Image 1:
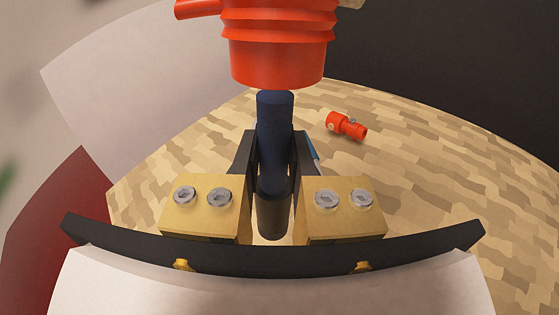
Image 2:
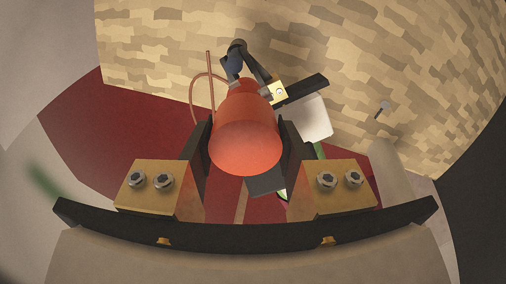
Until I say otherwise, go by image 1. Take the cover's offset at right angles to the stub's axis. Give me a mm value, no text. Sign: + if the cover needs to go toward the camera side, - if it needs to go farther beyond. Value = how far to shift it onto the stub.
-16
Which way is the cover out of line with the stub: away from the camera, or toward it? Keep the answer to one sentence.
It is out of line toward the camera.
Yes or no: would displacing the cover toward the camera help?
No
